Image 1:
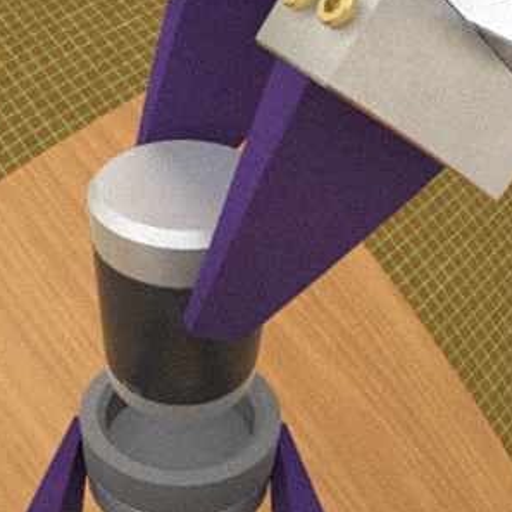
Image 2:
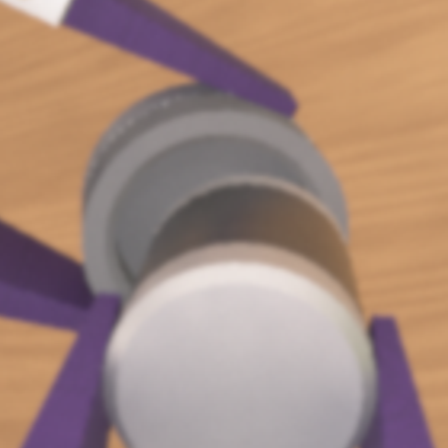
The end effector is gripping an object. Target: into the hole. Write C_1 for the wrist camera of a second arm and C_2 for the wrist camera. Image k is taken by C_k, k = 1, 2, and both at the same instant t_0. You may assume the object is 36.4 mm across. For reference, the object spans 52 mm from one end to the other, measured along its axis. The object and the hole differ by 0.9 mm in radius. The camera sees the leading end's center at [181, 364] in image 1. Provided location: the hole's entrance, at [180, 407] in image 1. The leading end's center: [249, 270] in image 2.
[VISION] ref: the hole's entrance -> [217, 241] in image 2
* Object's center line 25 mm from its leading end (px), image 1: [182, 288]
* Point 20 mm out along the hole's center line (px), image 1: [182, 342]
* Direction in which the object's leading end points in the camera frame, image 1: [-0.02, 0.73, 0.68]
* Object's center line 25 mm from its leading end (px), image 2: [245, 322]
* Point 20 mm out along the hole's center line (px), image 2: [233, 286]
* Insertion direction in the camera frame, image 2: [-0.15, -0.22, 0.97]
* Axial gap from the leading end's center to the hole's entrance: 10.0 mm
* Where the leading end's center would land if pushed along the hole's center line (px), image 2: [241, 249]
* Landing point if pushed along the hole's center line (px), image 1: [180, 394]

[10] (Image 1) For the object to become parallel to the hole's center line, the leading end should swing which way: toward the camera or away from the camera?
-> Toward

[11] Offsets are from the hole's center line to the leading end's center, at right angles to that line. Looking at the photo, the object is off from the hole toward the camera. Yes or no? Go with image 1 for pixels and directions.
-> No

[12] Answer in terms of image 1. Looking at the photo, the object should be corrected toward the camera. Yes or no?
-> Yes
